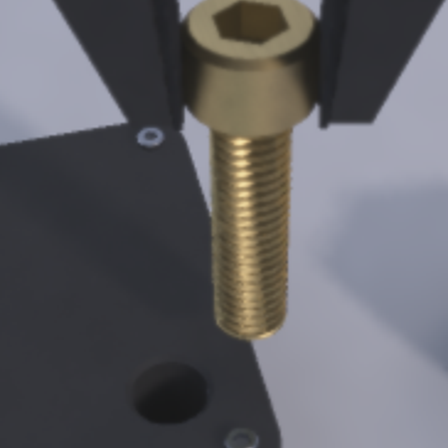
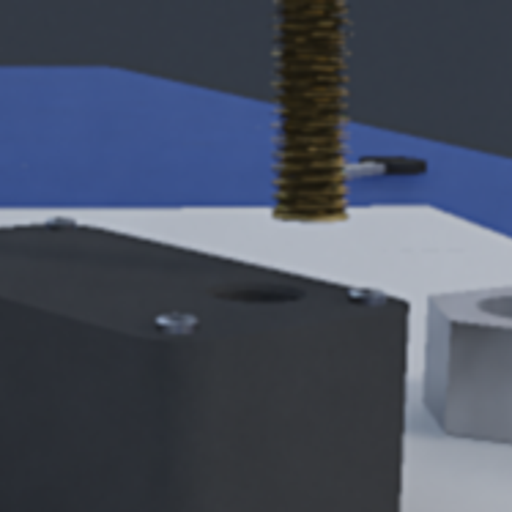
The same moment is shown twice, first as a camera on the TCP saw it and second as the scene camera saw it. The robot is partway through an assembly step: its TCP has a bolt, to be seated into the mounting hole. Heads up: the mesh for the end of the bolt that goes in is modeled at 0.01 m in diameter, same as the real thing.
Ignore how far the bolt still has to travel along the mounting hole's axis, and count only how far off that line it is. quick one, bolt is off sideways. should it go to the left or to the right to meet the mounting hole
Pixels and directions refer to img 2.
to the left
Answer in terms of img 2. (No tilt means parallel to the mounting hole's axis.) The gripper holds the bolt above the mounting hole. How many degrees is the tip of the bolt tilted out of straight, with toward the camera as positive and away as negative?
+3°
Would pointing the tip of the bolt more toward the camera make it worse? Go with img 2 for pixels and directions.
Yes
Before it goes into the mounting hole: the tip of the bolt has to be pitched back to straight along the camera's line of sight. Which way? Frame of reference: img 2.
Away from the lens
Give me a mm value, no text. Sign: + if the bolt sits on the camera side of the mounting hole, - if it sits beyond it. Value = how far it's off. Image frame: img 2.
-11
